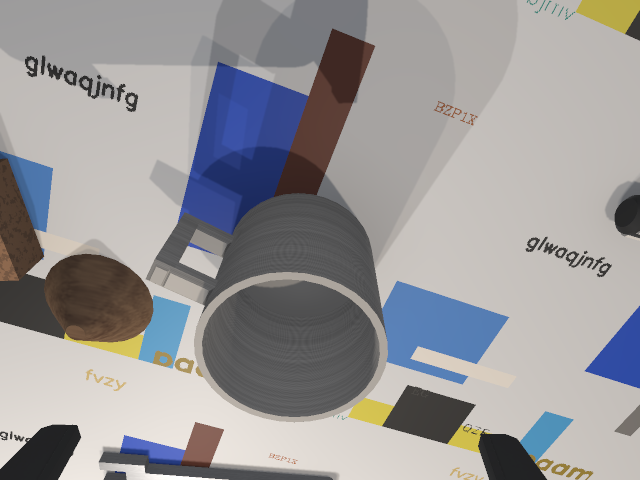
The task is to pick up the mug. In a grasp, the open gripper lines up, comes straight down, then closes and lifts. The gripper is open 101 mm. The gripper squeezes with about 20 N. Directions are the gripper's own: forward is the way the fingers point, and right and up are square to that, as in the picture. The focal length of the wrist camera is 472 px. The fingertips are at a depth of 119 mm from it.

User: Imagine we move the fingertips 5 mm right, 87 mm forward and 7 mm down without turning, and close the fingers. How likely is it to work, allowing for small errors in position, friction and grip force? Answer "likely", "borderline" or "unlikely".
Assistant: unlikely

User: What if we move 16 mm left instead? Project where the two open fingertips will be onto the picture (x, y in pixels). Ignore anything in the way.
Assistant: [16, 428] and [414, 437]

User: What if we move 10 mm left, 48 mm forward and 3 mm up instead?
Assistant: [115, 307] and [411, 313]

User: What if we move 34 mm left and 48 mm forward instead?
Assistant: [44, 313] and [338, 319]

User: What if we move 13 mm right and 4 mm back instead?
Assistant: [125, 443] and [535, 452]

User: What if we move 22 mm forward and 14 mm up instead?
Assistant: [105, 330] and [464, 337]

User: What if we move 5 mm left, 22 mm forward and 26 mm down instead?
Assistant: [115, 429] and [430, 435]
